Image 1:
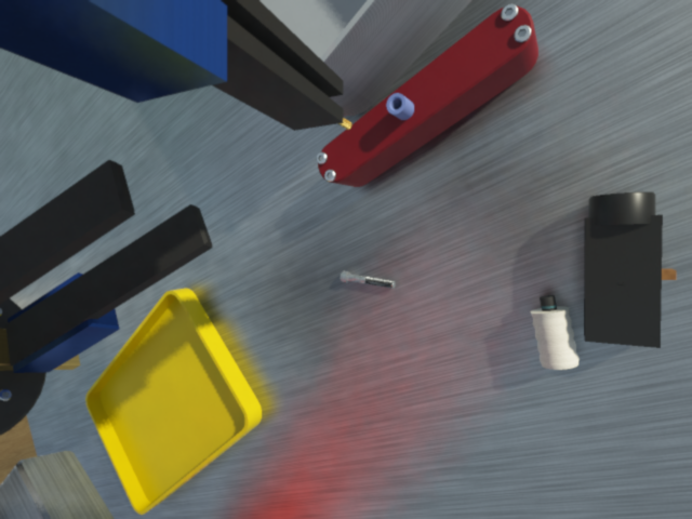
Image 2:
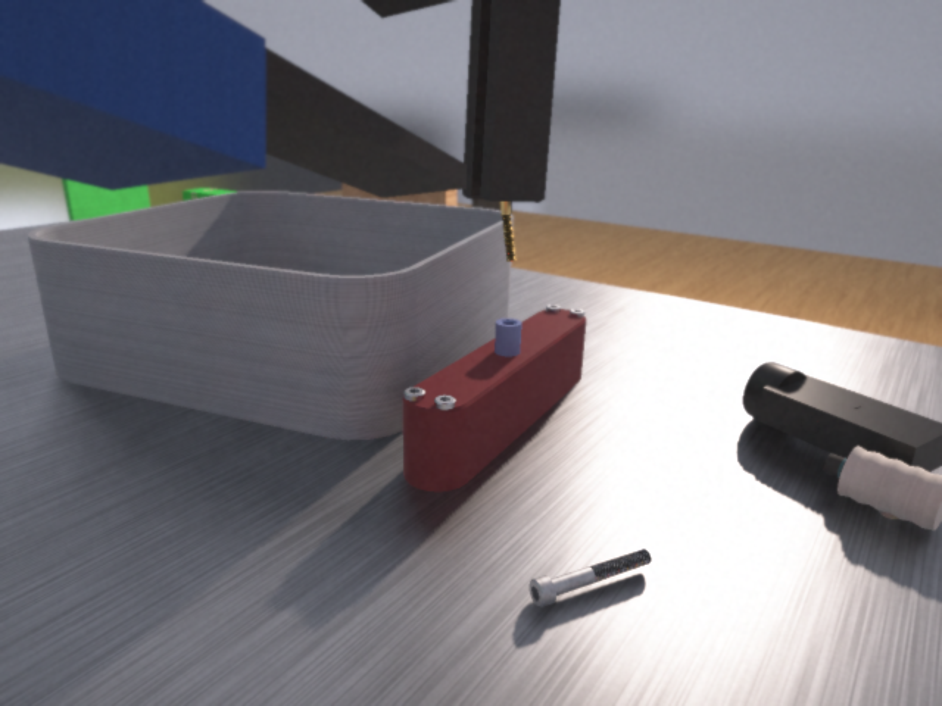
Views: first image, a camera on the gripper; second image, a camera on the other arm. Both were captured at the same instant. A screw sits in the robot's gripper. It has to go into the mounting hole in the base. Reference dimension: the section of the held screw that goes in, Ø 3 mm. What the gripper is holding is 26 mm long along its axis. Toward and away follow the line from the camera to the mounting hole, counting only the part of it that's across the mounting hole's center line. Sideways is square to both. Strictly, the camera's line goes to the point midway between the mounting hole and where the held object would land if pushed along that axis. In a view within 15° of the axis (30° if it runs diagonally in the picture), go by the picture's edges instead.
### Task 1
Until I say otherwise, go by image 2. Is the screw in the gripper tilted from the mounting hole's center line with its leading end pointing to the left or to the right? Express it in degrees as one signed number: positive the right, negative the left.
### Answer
9
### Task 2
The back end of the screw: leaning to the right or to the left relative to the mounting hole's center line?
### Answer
left
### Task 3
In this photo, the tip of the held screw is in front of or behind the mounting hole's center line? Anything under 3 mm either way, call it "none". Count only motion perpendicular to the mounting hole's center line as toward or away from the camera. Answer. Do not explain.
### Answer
in front
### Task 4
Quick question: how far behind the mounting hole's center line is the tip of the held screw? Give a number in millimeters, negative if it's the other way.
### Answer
-16.1
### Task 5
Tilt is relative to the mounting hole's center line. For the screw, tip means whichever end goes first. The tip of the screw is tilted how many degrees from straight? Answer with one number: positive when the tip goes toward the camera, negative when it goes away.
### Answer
+3°
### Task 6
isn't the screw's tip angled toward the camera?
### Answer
yes
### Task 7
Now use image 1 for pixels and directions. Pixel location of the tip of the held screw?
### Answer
(348, 125)
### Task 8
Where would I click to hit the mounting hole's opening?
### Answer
(396, 103)
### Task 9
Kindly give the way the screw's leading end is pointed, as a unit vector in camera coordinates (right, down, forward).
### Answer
[0.57, 0.06, 0.82]
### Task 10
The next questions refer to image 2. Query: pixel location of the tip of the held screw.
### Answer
(511, 261)
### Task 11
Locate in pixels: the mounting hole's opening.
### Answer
(508, 322)
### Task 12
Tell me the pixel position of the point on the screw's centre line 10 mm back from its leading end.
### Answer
(507, 227)
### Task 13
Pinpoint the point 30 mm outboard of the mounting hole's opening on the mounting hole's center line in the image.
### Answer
(512, 231)
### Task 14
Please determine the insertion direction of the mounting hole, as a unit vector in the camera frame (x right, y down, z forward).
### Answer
[-0.02, 0.93, 0.36]
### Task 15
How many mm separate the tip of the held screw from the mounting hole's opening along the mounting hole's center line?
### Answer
24.2 mm
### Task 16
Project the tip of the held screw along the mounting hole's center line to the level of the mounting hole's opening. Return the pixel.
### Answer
(507, 338)
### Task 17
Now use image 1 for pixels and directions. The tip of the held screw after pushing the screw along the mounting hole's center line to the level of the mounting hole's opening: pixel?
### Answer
(375, 137)
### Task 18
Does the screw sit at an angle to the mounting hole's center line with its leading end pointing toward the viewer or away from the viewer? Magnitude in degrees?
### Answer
Hard to tell from this view: probably between 38 degrees toward and 3 degrees toward. A closer look or another angle would help.
